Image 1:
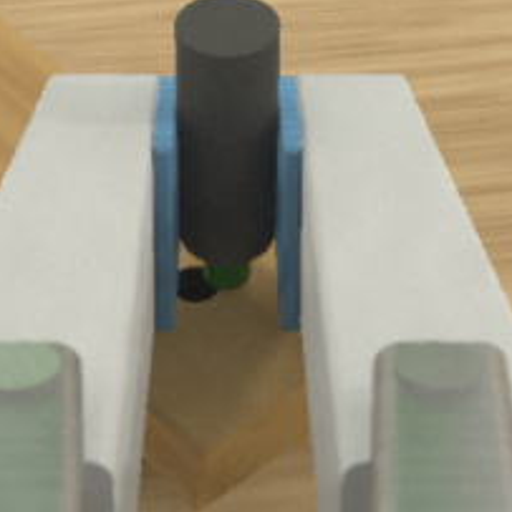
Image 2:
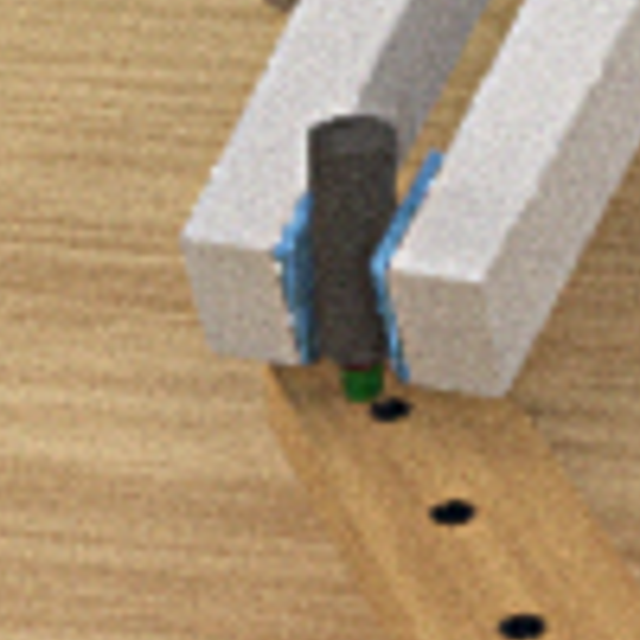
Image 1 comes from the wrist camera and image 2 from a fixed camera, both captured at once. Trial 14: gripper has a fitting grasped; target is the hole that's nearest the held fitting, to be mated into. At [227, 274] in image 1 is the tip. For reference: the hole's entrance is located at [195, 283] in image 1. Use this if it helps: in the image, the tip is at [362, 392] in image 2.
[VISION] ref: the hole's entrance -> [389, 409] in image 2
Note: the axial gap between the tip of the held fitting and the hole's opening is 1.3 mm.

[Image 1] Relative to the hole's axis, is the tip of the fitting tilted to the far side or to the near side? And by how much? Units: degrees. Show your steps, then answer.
Tip at [227, 274]
20 mm back along its center line: [227, 90]
If it were straight, that would be at [227, 90]
The difference has a component of 0.0 px to the far side
At about 8.13 px/mm, that's 0.0 / 8.13 = 0.0 mm
Its back end leans asin(0.0 / 20) = 0° that way
Final answer: 0 degrees
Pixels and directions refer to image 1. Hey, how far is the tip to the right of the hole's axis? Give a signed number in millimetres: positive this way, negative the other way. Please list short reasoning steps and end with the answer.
Tip at [227, 274], hole at [195, 283]
Gap along the axis ≈ 1.3 mm
Pushed straight in, it lands at [227, 285]
Its miss has a component of 31.9 px right
Scale that way ≈ 11.7 px/mm
Offset = 31.9 / 11.7 = 2.7 mm
Final answer: 2.7
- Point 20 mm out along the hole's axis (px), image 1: [192, 102]
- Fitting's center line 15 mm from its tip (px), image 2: [356, 247]
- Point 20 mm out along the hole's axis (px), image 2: [381, 215]
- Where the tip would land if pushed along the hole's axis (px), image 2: [363, 404]
